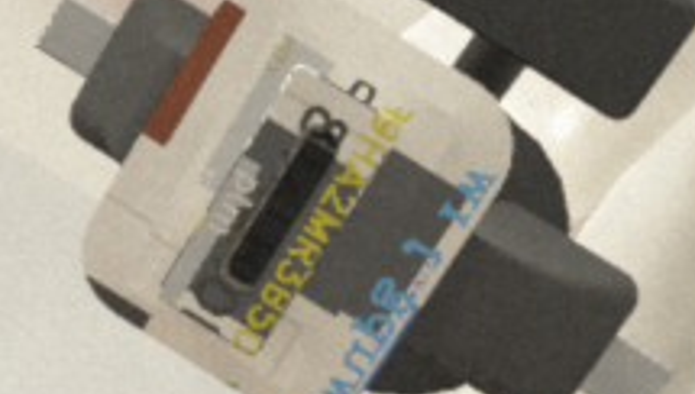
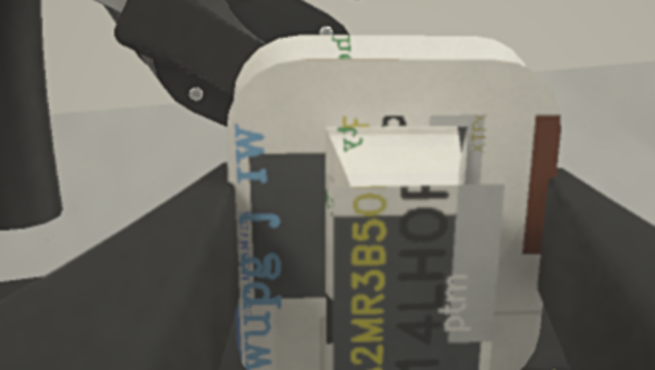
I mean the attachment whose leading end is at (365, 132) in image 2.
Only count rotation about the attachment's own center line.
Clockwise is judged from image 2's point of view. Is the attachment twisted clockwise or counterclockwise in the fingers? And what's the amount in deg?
0°
